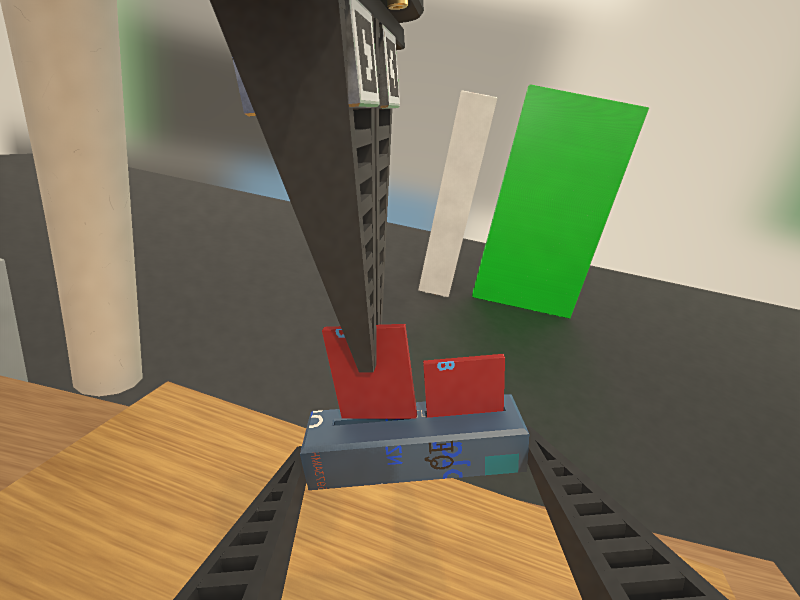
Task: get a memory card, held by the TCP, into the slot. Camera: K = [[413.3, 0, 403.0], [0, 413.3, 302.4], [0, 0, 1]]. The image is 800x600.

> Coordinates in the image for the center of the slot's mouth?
[372, 418]
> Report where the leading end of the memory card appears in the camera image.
[379, 416]
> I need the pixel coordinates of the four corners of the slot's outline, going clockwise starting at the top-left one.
[334, 419], [410, 413], [411, 418], [333, 424]
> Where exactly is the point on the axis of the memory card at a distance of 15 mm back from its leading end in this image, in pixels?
[372, 376]
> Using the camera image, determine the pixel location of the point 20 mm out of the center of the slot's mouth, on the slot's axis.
[364, 365]
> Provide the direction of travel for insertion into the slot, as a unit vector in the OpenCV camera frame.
[0.08, 0.91, 0.41]
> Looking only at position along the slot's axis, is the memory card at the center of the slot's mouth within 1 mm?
Yes
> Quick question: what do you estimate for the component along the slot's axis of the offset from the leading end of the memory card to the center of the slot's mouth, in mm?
0.6 mm
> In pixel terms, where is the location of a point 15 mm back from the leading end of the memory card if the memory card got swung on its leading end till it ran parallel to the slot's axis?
[374, 376]
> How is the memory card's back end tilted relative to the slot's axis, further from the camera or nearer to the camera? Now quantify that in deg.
0°
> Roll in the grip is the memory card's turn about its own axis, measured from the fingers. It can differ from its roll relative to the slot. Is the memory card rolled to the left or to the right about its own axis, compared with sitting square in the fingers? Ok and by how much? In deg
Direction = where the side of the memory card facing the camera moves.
0°
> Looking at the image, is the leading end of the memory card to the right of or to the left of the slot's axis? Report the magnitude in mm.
Right, 2.2 mm
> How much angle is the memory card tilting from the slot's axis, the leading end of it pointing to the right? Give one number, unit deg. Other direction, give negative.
2
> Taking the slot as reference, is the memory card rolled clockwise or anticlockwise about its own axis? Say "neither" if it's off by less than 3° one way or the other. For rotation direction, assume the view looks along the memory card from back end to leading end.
Clockwise
